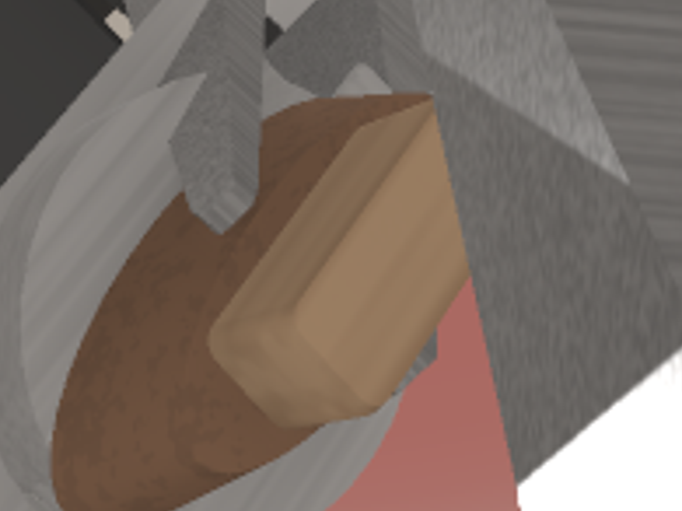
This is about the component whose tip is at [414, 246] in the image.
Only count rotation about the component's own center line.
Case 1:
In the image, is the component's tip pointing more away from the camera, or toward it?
Toward
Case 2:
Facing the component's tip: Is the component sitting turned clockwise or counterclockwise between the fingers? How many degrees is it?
Clockwise, 5°
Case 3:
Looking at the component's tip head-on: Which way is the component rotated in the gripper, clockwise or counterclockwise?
Clockwise
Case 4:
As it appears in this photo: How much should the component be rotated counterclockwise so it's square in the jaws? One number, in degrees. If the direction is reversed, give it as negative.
5
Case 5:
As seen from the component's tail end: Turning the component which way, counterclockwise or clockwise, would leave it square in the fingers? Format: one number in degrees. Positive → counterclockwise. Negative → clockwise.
-5
